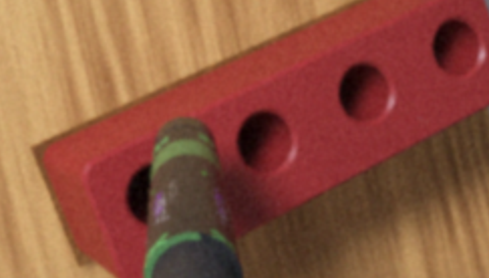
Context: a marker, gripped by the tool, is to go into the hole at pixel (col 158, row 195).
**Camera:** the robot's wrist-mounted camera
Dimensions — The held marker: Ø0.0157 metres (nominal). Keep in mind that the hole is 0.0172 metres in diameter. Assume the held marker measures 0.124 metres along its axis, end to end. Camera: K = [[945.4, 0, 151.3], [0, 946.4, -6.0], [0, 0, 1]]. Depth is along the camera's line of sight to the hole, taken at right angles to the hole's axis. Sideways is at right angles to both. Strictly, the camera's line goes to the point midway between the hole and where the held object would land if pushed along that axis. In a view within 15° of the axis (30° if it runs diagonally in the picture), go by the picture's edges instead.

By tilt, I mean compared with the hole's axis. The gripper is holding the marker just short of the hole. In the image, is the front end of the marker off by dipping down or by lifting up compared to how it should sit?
up
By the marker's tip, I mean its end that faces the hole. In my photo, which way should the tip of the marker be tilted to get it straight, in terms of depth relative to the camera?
Toward the camera
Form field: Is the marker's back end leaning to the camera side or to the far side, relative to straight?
The back end leans 16.0° to the camera side.
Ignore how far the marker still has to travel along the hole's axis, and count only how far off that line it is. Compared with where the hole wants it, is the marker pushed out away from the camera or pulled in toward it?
Pulled in
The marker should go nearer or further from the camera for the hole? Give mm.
Further, 5 mm.
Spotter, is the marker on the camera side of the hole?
Yes
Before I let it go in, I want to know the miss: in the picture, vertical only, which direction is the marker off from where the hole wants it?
Up
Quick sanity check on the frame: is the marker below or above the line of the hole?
Above
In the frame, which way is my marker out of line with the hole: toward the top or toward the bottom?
top
